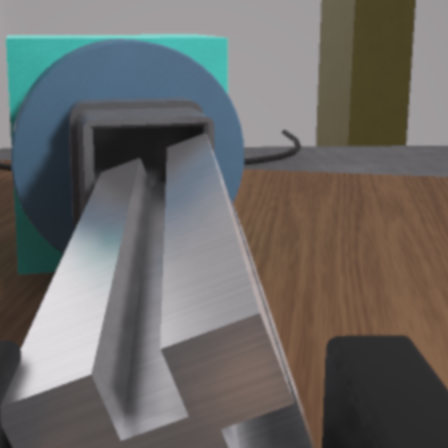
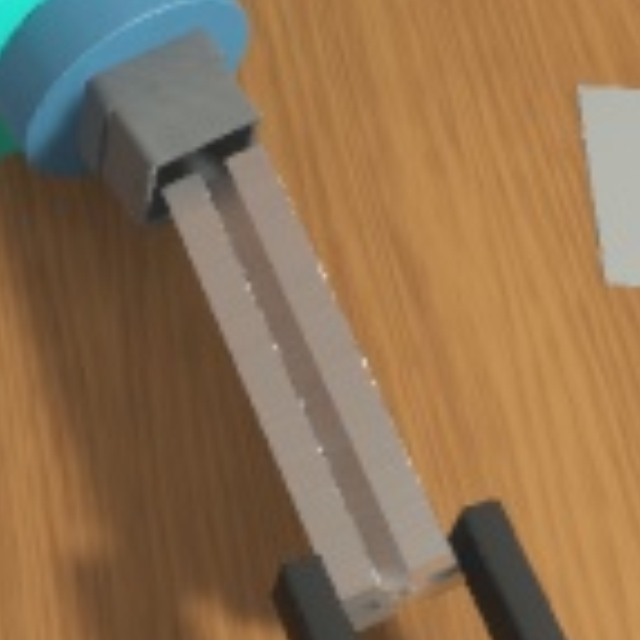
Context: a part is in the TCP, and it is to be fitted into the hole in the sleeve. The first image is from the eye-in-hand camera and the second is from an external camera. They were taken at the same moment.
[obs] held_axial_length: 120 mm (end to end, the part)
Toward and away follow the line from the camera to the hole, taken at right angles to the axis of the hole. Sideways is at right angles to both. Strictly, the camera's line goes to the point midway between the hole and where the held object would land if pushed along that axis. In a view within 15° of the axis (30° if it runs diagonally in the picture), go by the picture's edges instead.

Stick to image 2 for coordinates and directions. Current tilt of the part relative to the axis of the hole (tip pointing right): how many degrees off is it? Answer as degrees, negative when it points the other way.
10

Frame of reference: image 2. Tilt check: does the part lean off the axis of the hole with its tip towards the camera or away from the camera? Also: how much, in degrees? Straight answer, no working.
5° away

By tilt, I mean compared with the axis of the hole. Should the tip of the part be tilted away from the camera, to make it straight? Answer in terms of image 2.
No

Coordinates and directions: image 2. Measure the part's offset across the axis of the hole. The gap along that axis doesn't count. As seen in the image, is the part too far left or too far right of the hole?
Too far right

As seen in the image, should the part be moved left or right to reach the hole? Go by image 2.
Left

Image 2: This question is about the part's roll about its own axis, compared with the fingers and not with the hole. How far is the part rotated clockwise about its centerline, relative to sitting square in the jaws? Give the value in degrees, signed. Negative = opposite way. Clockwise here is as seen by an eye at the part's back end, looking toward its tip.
-21

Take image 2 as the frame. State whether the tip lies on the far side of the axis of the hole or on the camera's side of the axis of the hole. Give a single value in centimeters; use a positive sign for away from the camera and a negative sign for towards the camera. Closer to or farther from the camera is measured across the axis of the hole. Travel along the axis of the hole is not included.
0.7

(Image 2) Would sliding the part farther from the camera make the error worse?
Yes

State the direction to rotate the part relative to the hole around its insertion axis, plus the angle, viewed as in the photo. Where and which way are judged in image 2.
clockwise, 21°

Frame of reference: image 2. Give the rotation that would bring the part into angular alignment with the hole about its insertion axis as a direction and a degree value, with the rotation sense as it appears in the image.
clockwise 21 deg
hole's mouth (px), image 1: (150, 183)
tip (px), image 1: (173, 203)
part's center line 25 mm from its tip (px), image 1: (174, 230)
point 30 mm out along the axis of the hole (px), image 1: (172, 210)
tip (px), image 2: (223, 187)
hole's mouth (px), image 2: (201, 175)
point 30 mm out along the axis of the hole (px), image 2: (261, 260)
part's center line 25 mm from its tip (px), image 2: (257, 264)
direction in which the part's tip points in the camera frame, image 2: [-0.31, -0.75, 0.58]
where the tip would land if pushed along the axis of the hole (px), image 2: (216, 176)
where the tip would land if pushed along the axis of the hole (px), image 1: (170, 200)

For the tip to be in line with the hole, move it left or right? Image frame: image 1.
left

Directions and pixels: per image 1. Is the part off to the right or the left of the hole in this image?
The right
